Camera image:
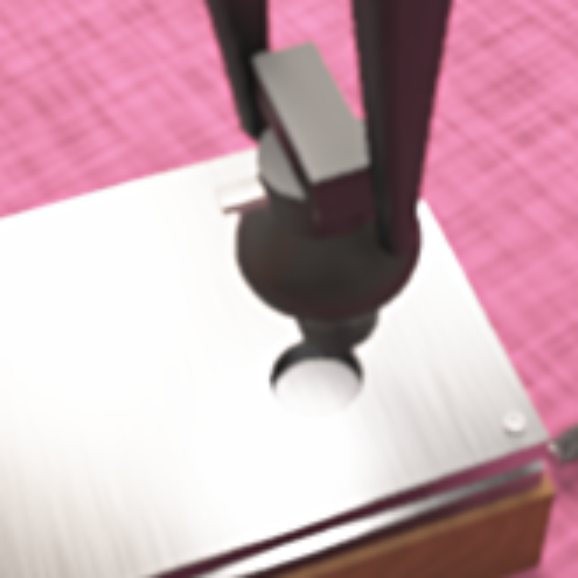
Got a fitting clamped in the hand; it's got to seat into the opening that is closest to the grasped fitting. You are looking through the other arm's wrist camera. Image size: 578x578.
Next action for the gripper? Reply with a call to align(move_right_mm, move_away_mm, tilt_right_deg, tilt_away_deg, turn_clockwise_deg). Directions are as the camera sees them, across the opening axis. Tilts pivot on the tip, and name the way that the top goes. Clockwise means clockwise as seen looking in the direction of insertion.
align(-5.8, -4.8, 1, -2, 0)

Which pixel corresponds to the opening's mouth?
(315, 375)

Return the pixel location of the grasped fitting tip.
(338, 320)

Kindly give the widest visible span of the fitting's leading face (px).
82 px

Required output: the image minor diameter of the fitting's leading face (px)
63 px

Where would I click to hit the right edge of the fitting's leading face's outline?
(378, 315)

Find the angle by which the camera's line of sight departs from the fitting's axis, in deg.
39°

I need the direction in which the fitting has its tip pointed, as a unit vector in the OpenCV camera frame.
[0.06, 0.57, 0.82]

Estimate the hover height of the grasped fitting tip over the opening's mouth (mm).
12 mm

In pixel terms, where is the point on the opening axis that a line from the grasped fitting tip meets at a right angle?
(311, 341)

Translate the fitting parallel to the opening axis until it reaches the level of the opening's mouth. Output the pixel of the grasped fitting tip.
(341, 354)

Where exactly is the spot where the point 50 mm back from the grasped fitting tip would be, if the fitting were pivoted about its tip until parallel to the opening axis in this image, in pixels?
(322, 142)
